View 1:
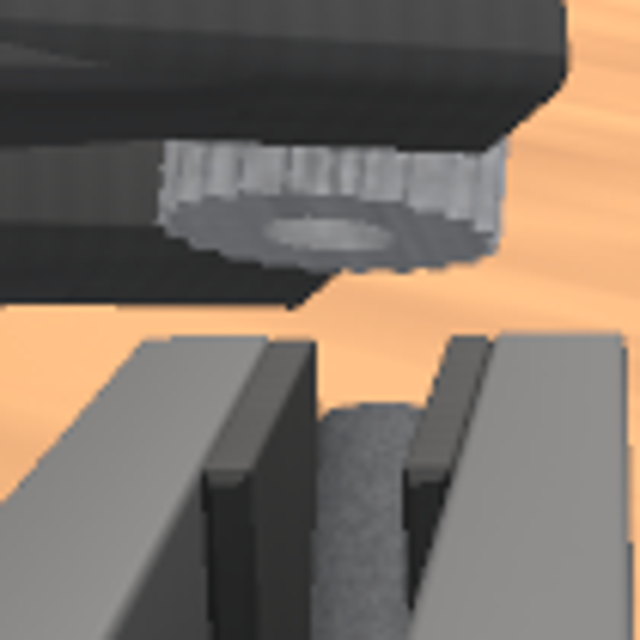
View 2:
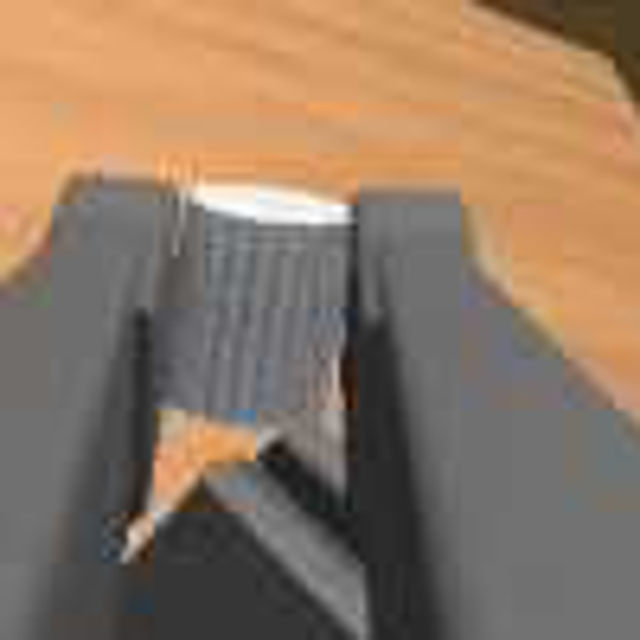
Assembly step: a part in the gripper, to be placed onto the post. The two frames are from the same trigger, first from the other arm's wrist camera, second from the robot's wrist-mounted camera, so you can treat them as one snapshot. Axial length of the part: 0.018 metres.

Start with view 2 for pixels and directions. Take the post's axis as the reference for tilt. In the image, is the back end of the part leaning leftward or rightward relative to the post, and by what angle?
Rightward, 5.0°
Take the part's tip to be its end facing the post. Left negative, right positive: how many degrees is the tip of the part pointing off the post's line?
-5.0°
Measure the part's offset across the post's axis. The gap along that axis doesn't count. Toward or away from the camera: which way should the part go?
Away from the camera
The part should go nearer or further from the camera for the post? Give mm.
Further, 3 mm.
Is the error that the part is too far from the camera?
No
